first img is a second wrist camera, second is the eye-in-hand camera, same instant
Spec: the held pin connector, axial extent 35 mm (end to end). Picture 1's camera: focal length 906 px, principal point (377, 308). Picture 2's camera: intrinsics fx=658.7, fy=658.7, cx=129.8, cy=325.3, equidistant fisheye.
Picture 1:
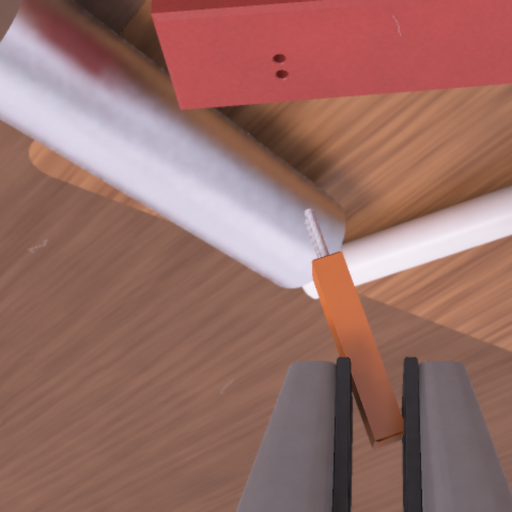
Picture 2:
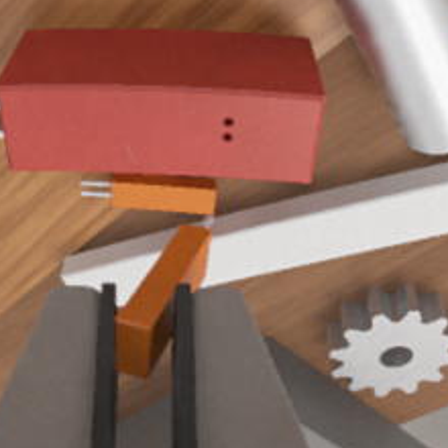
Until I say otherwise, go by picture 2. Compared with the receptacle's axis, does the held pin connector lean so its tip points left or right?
right

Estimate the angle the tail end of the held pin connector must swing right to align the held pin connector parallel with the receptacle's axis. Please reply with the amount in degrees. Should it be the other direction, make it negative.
14.0

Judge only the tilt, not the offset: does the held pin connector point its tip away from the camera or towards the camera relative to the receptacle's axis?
away
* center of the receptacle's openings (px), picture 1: (280, 67)
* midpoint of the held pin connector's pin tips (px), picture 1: (308, 215)
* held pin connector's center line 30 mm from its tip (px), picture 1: (377, 407)
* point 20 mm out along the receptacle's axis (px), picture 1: (284, 164)
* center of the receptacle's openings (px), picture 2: (227, 130)
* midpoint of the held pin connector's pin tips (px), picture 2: (209, 227)
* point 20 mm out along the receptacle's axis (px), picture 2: (228, 193)
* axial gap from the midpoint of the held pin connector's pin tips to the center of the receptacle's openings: 0.0295 m
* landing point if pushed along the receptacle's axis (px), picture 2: (211, 128)
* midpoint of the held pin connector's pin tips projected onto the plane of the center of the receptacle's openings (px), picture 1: (300, 67)
